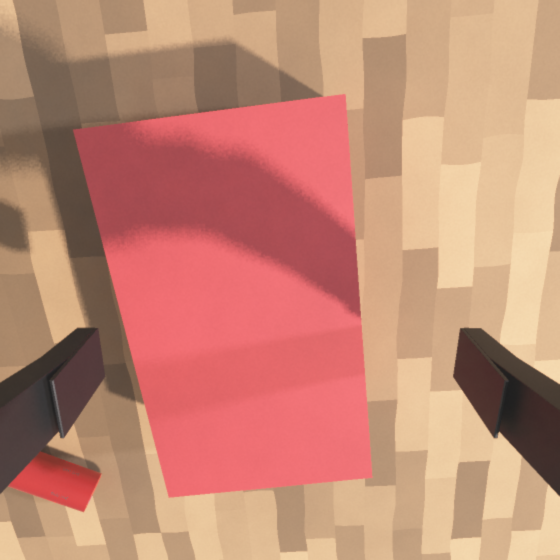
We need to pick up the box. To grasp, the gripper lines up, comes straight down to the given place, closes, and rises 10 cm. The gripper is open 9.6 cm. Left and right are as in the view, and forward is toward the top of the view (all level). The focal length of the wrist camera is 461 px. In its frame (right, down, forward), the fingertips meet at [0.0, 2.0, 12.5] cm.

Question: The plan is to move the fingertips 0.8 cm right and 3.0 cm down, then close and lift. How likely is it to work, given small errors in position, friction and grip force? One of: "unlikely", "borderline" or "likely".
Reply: unlikely

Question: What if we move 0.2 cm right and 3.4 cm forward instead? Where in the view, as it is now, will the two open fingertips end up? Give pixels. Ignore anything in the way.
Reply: [92, 229] and [482, 229]

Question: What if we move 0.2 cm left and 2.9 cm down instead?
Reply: [128, 309] and [418, 309]

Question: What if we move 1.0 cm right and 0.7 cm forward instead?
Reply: [136, 328] and [496, 329]

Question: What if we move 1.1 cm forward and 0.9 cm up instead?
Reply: [83, 330] and [474, 330]

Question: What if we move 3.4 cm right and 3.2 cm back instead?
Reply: [231, 450] and [556, 450]

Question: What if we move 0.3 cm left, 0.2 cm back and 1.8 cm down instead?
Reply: [114, 329] and [424, 329]
